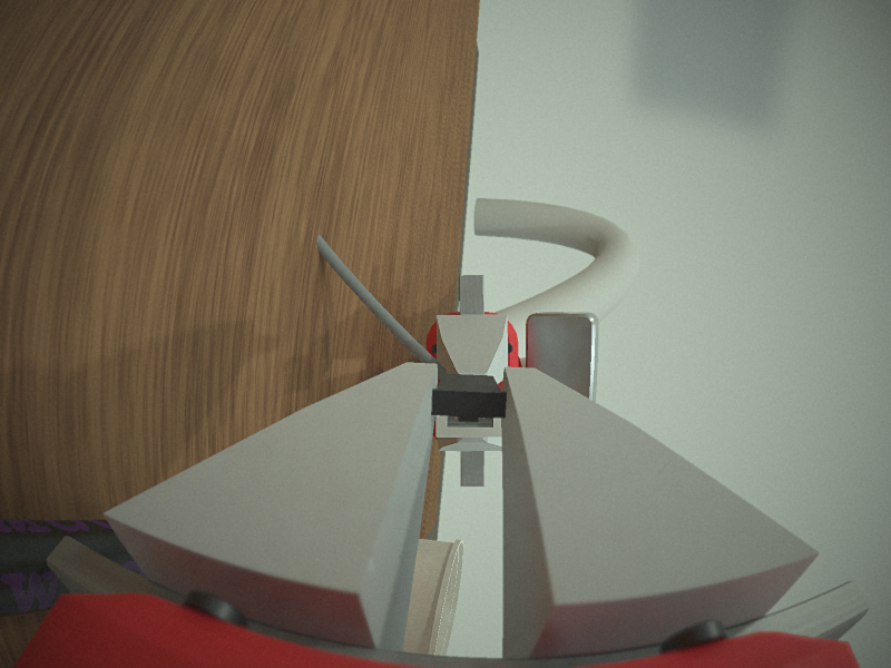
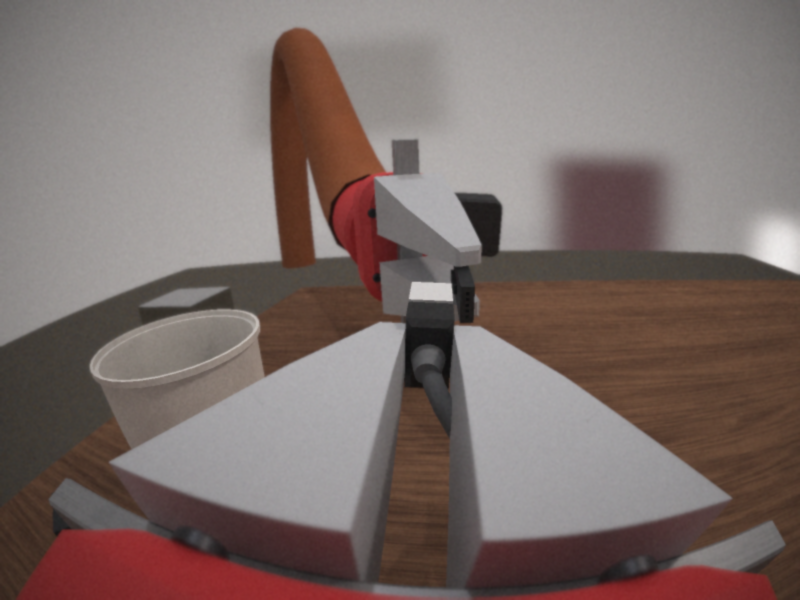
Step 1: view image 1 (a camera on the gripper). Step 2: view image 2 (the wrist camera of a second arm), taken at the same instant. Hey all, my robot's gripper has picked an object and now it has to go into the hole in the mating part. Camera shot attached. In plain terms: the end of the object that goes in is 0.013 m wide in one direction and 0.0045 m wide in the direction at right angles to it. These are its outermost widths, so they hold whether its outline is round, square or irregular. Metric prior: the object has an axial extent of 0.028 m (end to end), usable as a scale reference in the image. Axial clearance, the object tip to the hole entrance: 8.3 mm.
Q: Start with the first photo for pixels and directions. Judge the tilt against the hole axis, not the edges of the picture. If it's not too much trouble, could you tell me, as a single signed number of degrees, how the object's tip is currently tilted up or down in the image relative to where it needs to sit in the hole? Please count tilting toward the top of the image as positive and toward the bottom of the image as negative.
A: +1.5°

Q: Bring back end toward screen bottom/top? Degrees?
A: Toward screen top, 1.5°

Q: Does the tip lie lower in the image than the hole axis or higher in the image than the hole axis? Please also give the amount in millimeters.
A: 11.4 mm higher

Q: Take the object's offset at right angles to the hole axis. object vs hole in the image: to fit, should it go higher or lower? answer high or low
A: low
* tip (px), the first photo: [467, 383]
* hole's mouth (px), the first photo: [469, 418]
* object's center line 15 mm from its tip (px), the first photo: [468, 392]
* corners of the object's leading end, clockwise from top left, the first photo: [443, 373], [492, 375], [491, 392], [442, 390]
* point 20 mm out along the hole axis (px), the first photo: [469, 436]
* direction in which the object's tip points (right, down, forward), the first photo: [0.04, -0.03, 1.00]
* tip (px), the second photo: [467, 305]
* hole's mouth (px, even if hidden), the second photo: [430, 314]
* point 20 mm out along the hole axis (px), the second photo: [431, 288]
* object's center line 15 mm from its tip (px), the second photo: [463, 286]
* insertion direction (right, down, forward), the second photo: [-0.10, 0.40, -0.91]
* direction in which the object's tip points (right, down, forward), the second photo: [-0.07, 0.42, -0.91]
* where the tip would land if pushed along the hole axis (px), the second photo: [469, 317]
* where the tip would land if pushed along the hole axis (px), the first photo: [467, 379]

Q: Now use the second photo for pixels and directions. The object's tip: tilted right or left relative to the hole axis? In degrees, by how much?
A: 1.3° right

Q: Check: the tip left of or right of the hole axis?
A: right

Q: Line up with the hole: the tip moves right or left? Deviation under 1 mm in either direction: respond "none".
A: left
